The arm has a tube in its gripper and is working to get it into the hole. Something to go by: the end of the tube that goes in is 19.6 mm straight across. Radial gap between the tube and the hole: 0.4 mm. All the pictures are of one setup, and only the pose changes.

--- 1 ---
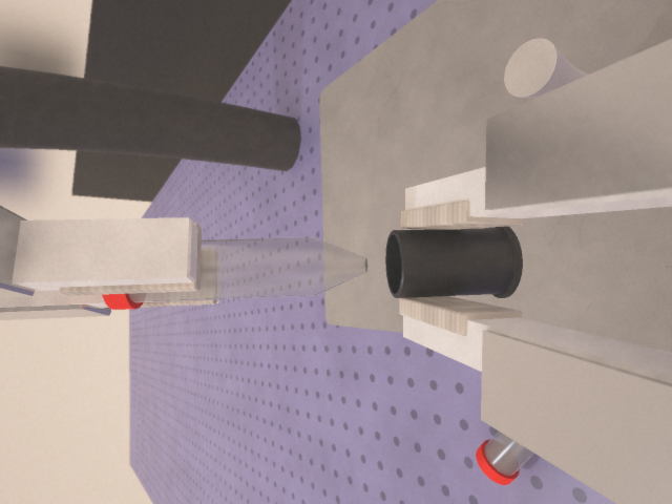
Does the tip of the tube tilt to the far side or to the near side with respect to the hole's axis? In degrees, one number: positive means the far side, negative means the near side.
0
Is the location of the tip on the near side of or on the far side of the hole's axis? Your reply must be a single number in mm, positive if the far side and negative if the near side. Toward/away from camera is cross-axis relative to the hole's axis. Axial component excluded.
0.0
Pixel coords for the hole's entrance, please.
(393, 264)

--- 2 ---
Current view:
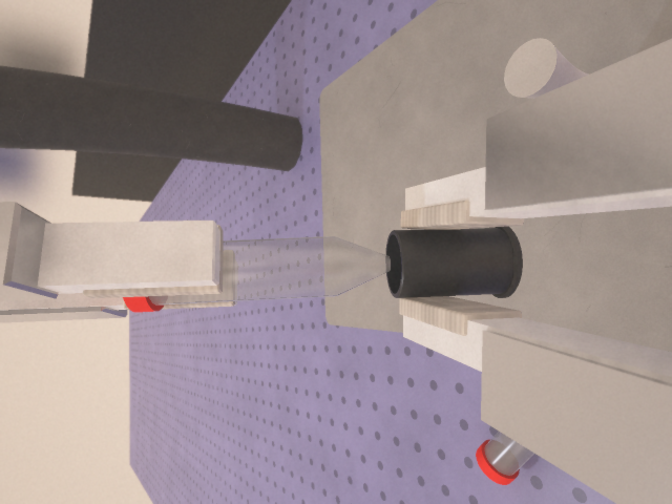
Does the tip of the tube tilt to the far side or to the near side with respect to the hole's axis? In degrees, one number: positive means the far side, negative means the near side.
-4
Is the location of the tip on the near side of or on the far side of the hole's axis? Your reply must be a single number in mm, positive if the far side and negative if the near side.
-6.3
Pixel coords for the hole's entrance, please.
(393, 264)

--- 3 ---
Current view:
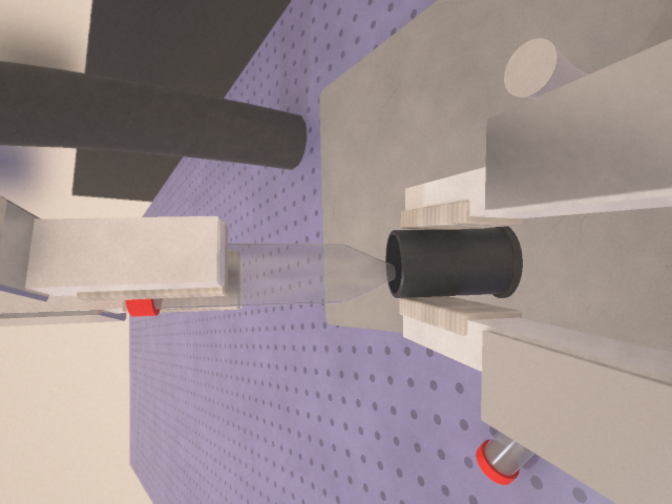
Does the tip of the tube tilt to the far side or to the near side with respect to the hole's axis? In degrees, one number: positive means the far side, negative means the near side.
8
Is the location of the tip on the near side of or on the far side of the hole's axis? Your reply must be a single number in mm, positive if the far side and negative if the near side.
-0.8
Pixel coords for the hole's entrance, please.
(393, 264)

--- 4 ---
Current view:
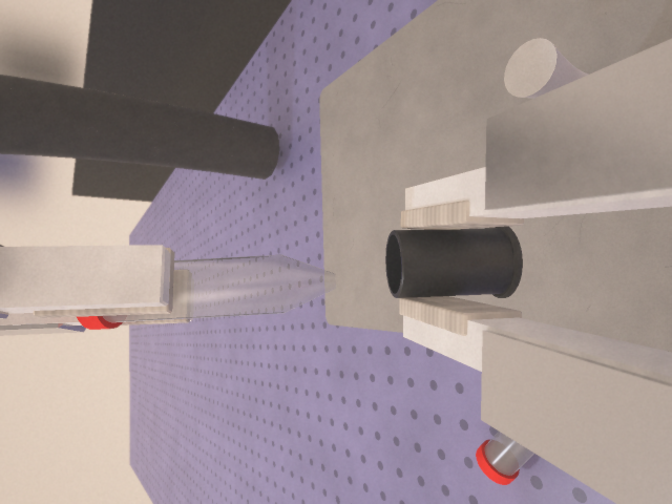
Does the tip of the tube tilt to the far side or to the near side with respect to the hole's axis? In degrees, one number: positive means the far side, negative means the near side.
-8
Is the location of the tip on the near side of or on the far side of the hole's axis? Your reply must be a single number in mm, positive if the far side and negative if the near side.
-2.1
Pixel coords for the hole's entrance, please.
(393, 264)

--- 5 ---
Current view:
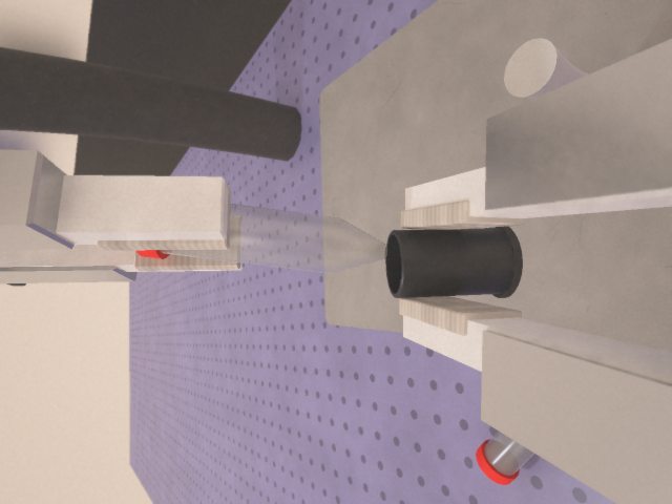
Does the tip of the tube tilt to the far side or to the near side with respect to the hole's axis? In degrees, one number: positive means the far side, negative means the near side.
-3
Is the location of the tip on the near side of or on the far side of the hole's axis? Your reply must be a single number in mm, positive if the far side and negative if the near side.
1.6
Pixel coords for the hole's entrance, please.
(393, 264)

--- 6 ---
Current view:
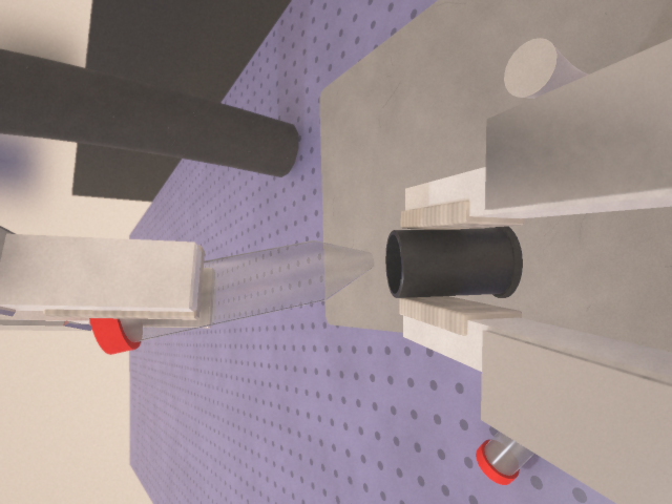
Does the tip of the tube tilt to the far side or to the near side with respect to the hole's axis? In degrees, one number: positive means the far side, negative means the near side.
4
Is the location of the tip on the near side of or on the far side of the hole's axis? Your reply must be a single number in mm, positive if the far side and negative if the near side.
-6.5
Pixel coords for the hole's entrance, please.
(393, 264)

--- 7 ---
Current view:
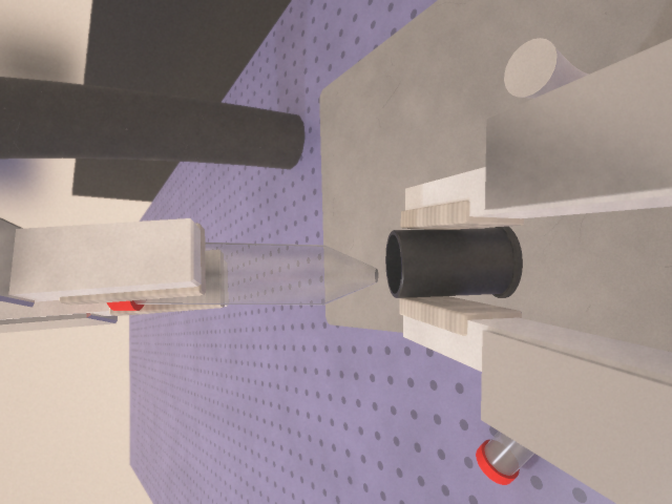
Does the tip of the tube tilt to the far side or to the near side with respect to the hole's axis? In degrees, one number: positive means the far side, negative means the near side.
2
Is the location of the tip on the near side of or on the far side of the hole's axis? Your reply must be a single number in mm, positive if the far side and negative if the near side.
-3.0
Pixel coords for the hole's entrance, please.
(393, 264)

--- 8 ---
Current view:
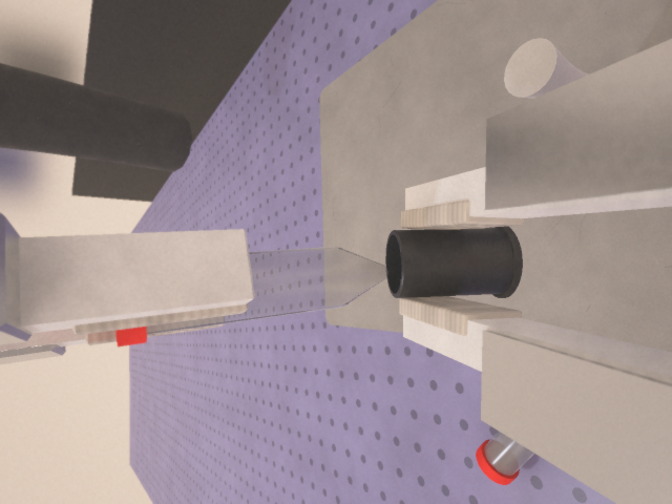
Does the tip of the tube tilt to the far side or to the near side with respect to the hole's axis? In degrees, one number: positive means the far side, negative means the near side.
21
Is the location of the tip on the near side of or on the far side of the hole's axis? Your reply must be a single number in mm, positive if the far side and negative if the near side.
-0.6
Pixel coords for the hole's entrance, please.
(393, 264)
